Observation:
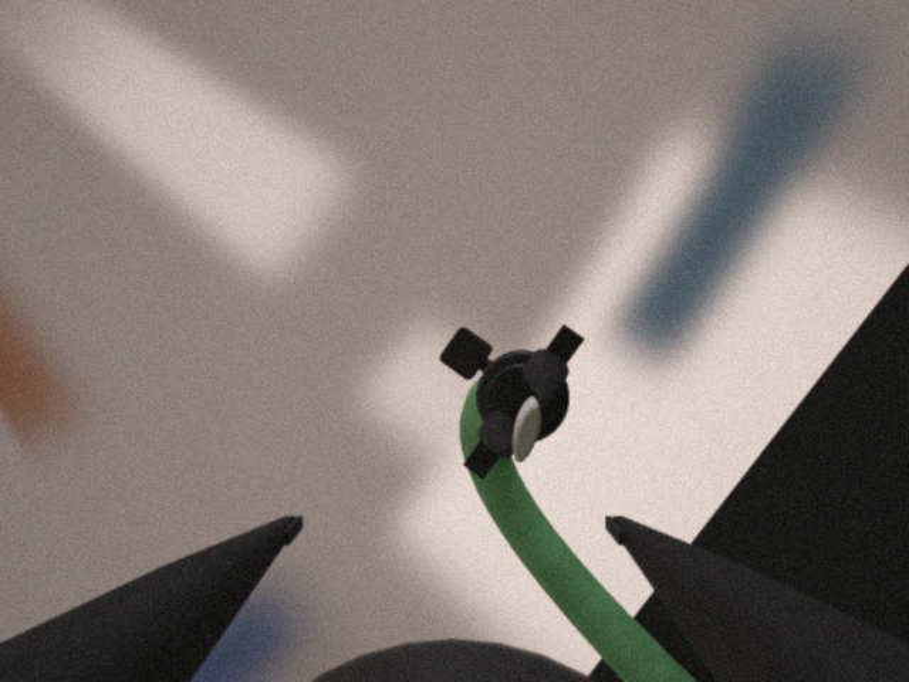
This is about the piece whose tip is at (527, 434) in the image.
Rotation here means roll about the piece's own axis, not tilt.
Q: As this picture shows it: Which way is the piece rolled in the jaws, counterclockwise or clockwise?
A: counterclockwise
